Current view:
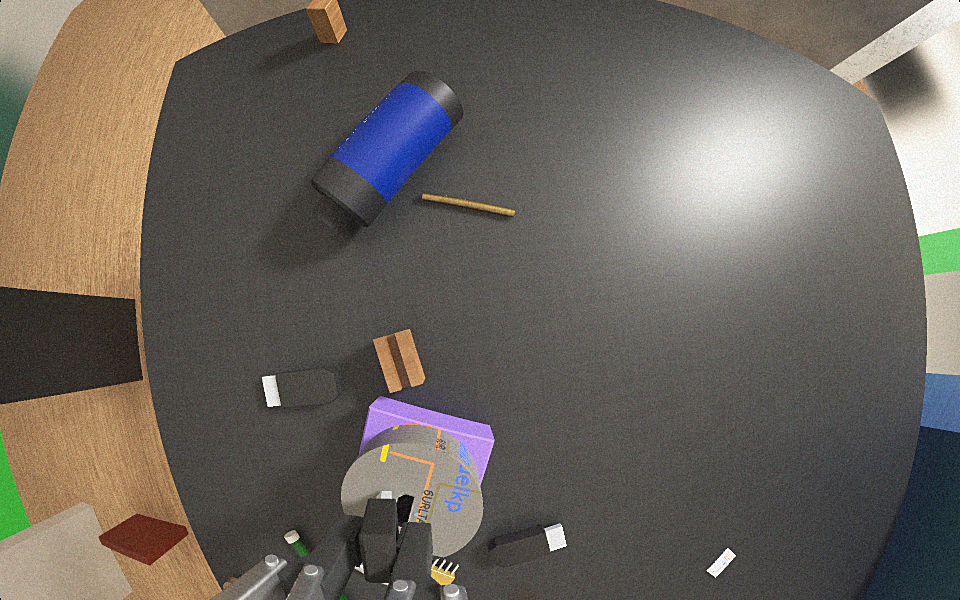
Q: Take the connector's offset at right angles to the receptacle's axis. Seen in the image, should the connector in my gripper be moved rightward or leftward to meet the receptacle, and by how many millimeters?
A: Rightward, 8.2 mm

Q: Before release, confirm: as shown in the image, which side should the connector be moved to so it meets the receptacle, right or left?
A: Right

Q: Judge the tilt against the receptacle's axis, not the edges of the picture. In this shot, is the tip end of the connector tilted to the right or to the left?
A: It's tilted to the left.

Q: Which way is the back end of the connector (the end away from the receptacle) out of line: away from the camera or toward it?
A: Toward it

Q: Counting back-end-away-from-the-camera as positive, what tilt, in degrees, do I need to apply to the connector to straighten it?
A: 8 degrees

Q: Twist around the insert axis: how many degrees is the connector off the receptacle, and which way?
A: 16°, counterclockwise

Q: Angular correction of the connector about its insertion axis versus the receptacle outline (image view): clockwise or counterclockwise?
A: clockwise

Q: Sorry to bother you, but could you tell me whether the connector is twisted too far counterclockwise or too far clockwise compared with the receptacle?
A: Counterclockwise
